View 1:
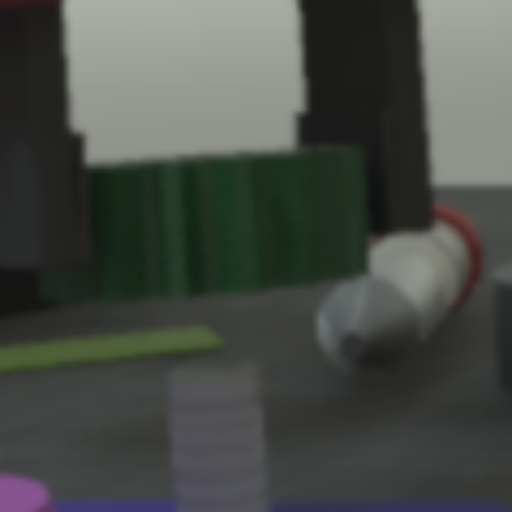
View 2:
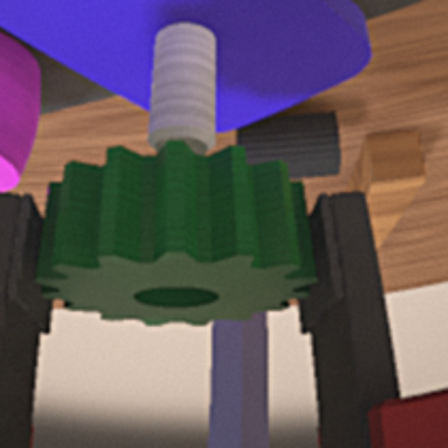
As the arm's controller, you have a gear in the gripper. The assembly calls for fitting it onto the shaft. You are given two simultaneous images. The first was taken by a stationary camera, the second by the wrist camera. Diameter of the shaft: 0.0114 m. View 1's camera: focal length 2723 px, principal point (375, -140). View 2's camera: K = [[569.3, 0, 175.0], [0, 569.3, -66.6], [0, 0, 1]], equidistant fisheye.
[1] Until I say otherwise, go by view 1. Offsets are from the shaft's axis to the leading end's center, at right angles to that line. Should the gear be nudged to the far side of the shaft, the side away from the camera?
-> Yes
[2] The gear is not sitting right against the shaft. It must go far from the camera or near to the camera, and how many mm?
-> Far from the camera, by 1.0 mm.
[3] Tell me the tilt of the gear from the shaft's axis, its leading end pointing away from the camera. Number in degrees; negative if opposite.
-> -5
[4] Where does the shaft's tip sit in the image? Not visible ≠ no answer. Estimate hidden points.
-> (212, 363)
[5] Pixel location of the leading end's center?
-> (207, 285)
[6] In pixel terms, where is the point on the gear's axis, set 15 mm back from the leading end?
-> (199, 164)
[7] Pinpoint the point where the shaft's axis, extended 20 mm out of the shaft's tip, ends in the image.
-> (201, 203)
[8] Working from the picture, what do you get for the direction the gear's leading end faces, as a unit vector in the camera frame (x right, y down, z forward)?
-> [0.07, 0.99, -0.08]
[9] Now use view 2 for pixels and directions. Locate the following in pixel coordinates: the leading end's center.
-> (176, 204)
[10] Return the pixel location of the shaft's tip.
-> (181, 148)
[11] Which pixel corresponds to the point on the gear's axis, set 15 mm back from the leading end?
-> (176, 293)
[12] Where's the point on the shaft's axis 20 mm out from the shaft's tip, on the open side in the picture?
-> (176, 262)
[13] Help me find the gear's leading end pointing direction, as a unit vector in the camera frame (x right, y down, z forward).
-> [0.00, -0.61, 0.79]
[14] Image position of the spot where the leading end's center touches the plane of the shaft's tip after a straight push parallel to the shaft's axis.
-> (178, 150)
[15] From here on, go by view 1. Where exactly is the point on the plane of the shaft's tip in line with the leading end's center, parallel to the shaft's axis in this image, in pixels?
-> (212, 365)
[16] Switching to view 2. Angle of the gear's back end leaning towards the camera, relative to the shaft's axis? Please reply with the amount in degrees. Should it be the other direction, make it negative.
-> 4
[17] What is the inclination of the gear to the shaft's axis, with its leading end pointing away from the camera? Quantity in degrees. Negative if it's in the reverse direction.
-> 4
